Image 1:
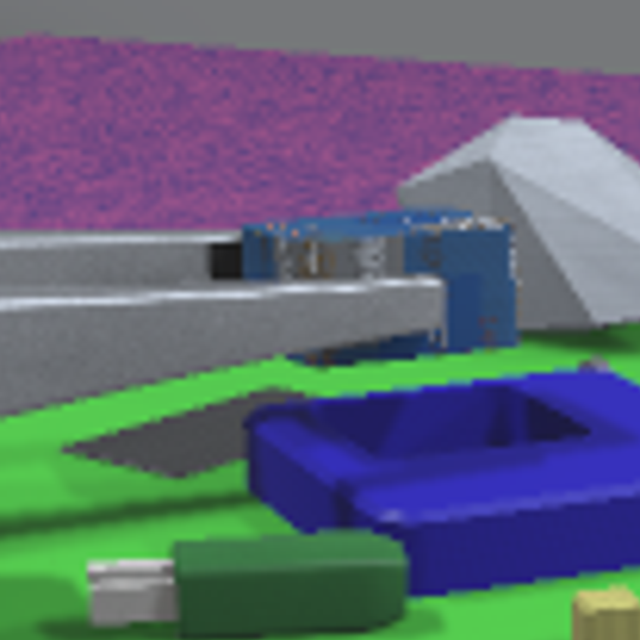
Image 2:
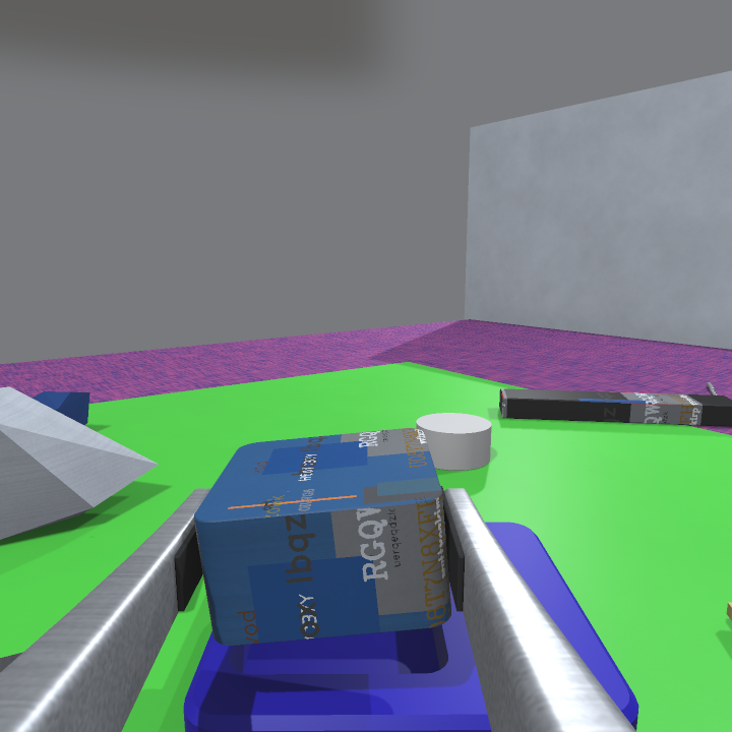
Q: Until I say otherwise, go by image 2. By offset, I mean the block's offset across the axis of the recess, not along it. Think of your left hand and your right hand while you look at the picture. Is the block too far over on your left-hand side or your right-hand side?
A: It's too far over on the left-hand side.

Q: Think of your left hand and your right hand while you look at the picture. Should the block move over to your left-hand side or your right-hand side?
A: It should move over to the right-hand side.

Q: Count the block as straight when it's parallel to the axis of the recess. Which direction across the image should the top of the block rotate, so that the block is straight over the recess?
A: Right

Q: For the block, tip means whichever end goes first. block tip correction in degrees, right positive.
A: -6

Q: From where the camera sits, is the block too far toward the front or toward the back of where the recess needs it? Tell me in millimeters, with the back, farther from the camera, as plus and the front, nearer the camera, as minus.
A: -13.5 mm

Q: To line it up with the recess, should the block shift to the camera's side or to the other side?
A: the other side
